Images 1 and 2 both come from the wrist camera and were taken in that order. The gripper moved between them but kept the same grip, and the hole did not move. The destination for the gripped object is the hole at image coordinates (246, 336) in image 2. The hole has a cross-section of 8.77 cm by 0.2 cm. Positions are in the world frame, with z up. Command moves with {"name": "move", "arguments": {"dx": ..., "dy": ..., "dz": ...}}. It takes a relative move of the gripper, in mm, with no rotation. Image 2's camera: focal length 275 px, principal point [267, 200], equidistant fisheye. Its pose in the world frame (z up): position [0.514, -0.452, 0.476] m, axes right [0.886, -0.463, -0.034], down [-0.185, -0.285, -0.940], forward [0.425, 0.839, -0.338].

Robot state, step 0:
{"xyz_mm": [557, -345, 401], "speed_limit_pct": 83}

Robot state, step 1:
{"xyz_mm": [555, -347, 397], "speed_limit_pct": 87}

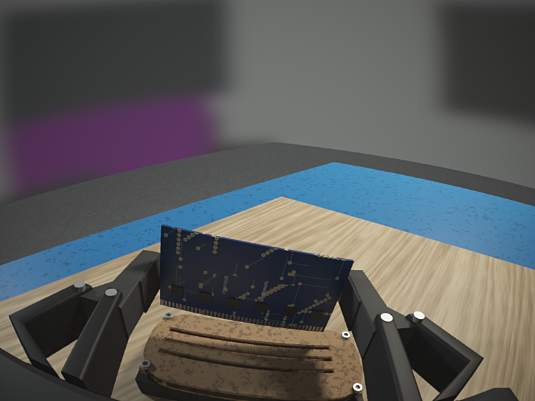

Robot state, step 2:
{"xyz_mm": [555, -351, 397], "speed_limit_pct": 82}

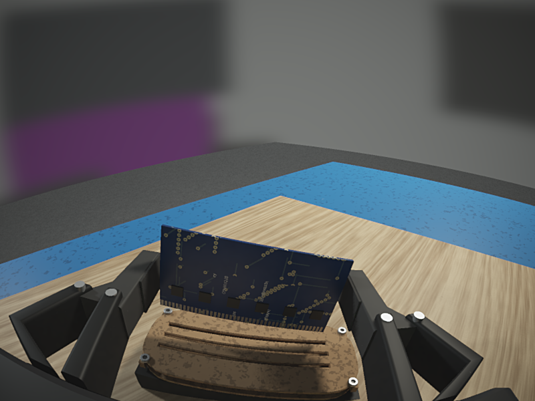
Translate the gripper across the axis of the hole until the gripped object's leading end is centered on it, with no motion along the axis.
{"name": "move", "arguments": {"dx": 2, "dy": -2, "dz": 0}}

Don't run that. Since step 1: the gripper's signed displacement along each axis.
[0, -4, 0]

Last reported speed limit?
82%

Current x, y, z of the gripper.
[555, -351, 397]
